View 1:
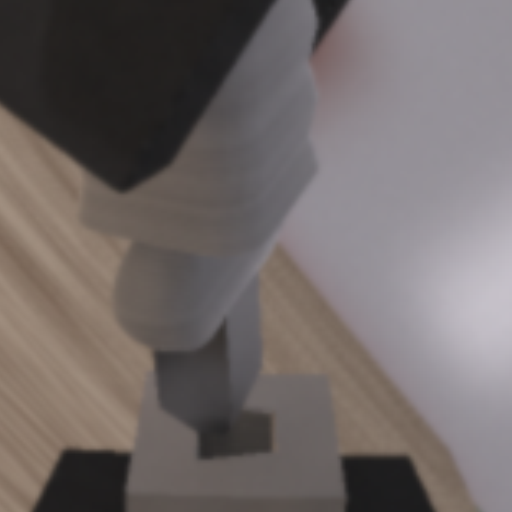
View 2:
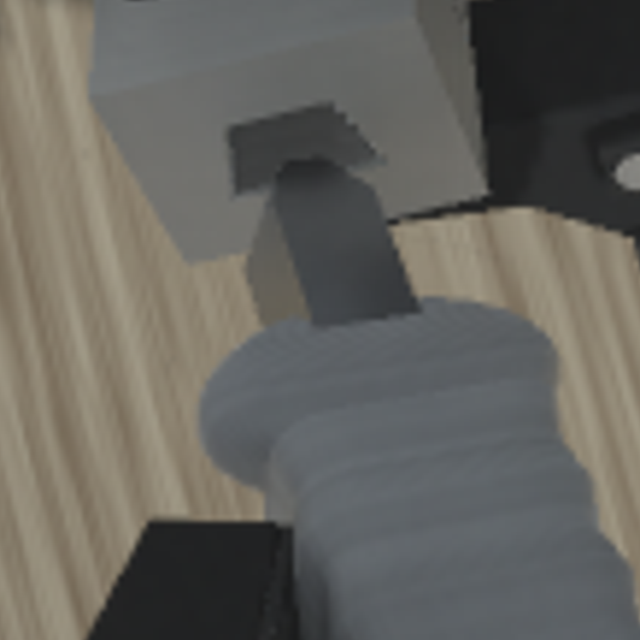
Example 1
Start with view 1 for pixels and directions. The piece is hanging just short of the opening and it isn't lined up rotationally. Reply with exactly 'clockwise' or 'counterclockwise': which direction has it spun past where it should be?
clockwise
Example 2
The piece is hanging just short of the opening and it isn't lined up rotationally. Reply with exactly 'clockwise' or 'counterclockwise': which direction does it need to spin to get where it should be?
counterclockwise
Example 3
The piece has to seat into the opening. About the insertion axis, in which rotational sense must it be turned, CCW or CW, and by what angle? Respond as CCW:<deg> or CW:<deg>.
CCW:23.0
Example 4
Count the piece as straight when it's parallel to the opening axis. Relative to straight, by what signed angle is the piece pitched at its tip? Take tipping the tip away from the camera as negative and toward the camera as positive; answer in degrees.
-12.4°
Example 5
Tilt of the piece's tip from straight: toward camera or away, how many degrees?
Away, 12.4°
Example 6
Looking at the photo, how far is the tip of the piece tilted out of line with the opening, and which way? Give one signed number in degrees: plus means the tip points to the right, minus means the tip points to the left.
3.8°
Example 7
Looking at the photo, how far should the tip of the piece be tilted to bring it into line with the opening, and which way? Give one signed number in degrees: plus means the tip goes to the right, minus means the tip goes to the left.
-3.8°
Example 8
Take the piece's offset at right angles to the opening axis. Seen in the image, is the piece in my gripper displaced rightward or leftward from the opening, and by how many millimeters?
Leftward, 1.8 mm
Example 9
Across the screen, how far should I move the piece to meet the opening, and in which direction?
1.8 mm to the right
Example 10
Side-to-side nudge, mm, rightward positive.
1.8 mm
